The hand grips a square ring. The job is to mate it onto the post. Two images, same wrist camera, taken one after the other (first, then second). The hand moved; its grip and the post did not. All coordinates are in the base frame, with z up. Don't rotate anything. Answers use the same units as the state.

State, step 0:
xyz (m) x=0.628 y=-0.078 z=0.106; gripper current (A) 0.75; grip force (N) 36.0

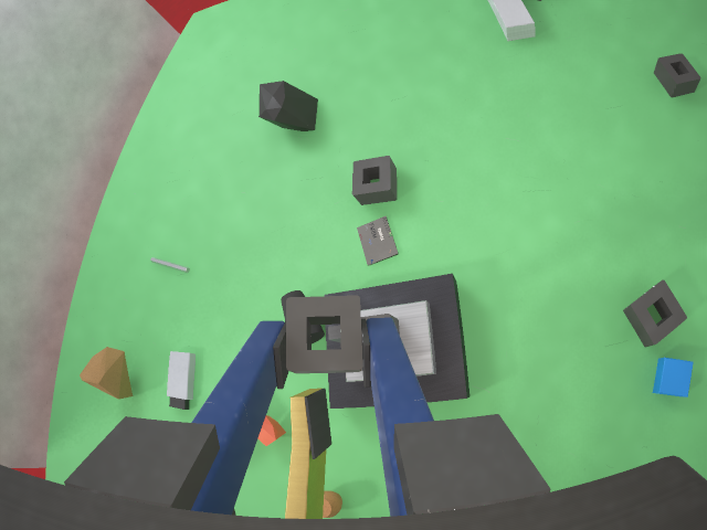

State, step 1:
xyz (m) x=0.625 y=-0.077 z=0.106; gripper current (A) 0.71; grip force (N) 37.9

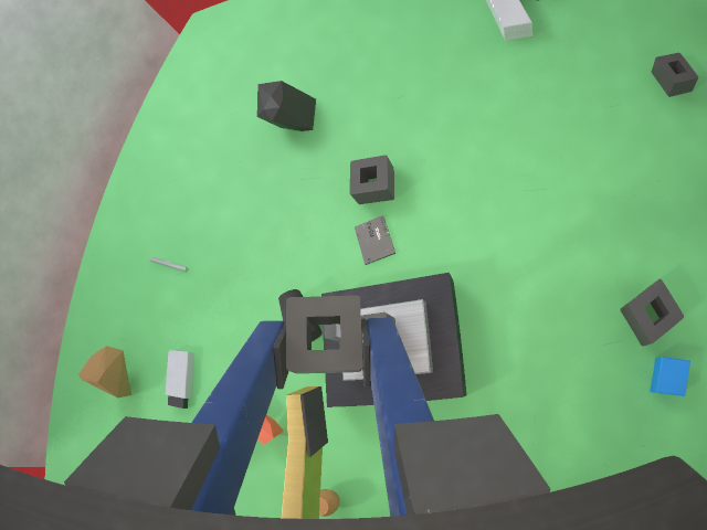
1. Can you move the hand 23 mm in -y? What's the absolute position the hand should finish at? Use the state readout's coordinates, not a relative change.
x=0.625 y=-0.100 z=0.106
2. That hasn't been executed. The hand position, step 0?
x=0.628 y=-0.078 z=0.106
